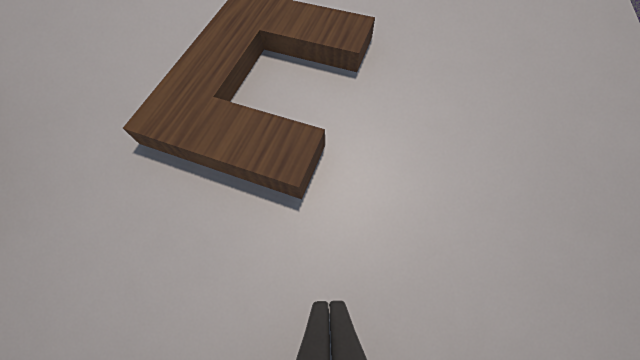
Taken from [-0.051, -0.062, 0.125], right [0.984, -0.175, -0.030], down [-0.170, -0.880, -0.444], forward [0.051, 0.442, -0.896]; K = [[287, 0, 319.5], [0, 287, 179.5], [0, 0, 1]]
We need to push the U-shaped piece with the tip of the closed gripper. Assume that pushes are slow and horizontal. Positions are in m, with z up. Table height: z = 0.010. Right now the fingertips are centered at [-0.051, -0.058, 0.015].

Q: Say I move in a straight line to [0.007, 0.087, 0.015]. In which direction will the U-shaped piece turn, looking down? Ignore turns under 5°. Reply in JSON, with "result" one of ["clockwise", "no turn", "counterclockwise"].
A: {"result": "no turn"}

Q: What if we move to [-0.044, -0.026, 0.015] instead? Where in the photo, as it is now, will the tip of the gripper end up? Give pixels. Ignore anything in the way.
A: [331, 220]
